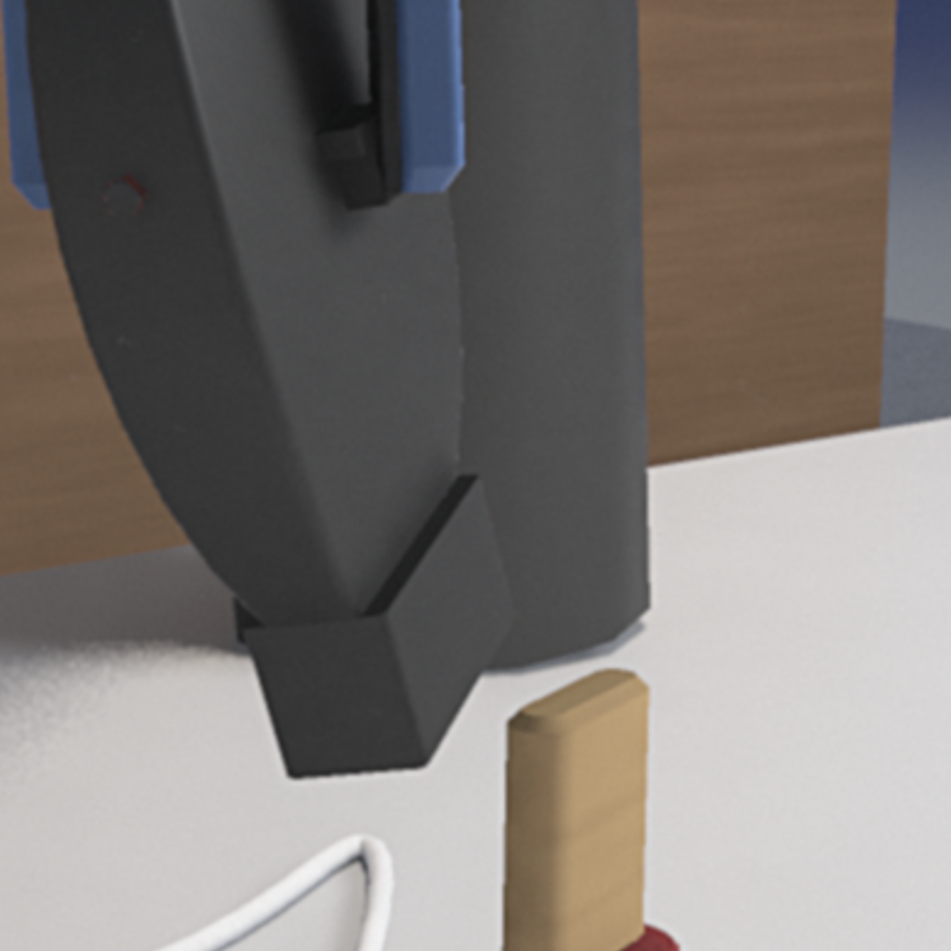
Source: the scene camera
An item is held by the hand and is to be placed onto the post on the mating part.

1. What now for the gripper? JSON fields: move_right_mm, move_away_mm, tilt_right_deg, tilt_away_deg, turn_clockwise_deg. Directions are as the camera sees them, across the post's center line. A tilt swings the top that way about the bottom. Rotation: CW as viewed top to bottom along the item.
{"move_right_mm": 14.1, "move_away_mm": 22.5, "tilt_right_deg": 15, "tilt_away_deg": 10, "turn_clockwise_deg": 13}
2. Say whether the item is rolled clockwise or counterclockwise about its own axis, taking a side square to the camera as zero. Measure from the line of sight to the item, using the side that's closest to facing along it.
clockwise
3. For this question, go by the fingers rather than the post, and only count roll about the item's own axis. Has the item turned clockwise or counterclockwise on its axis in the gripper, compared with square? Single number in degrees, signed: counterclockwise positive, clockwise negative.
-25
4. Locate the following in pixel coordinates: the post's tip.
[580, 691]
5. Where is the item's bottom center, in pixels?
[406, 696]
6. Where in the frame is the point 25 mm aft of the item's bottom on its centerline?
[324, 403]
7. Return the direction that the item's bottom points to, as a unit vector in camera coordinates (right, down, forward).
[0.20, 0.93, 0.32]
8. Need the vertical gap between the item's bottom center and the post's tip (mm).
6.2
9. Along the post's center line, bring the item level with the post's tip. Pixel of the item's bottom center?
[405, 773]
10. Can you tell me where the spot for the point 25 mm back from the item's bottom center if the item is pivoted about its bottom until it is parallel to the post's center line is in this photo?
[411, 378]
